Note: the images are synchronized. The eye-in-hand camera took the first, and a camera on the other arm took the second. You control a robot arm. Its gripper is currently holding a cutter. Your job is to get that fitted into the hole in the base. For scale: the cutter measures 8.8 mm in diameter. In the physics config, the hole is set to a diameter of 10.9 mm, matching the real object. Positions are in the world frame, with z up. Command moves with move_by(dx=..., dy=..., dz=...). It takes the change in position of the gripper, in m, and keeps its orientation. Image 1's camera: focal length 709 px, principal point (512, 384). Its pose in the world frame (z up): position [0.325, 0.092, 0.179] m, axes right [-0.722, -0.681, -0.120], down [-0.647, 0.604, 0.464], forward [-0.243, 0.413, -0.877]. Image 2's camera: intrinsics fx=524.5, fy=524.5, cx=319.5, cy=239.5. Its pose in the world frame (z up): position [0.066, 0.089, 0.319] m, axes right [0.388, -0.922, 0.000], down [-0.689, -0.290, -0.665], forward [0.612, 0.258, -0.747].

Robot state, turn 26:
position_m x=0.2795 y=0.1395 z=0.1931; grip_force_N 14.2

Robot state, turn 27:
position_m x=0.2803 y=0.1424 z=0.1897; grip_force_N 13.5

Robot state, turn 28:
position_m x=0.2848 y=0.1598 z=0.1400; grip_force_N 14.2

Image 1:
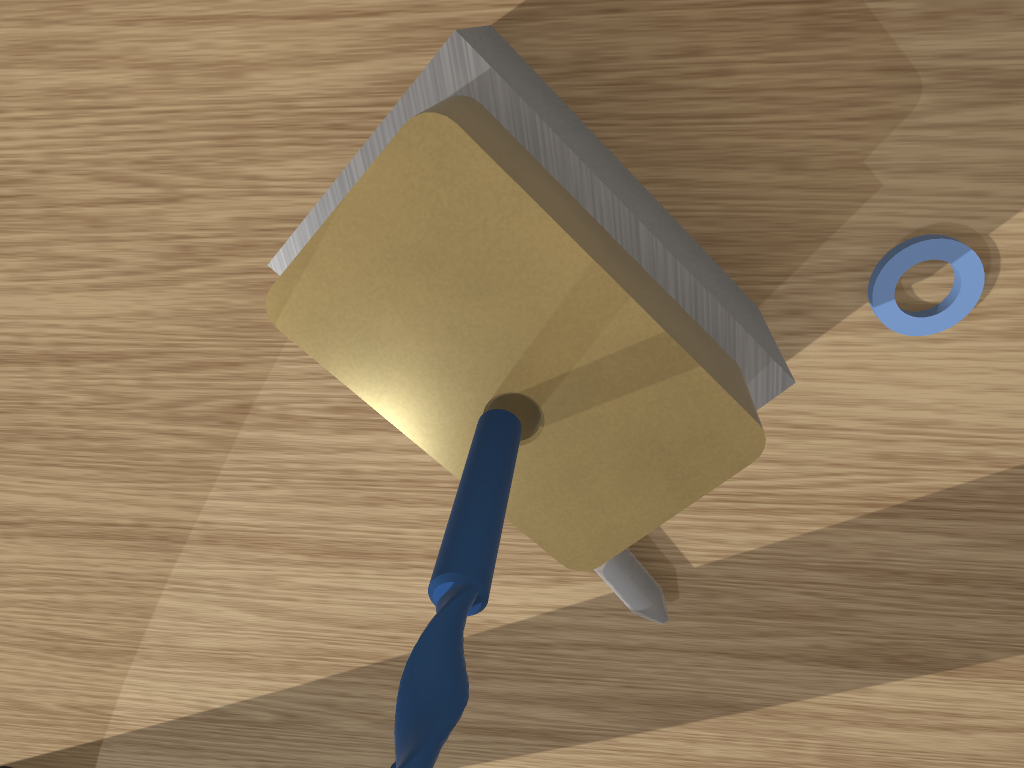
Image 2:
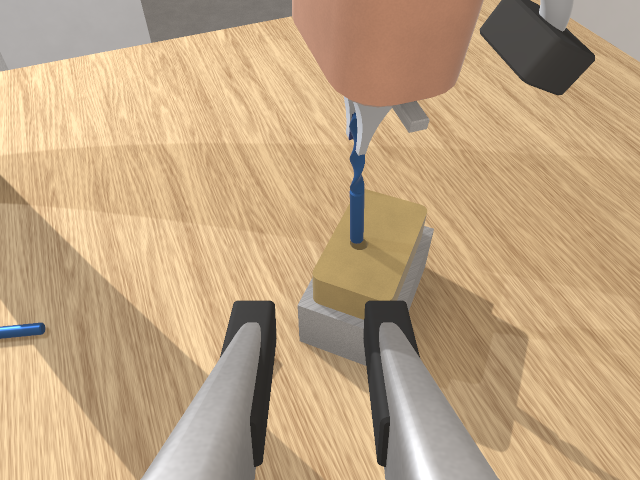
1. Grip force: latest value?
14.2 N
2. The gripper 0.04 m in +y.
move_by(dx=0.0000, dy=0.0400, dz=0.0000)
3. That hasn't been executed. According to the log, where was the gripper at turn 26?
x=0.2795 y=0.1395 z=0.1931
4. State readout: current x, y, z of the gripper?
x=0.2848 y=0.1598 z=0.1400
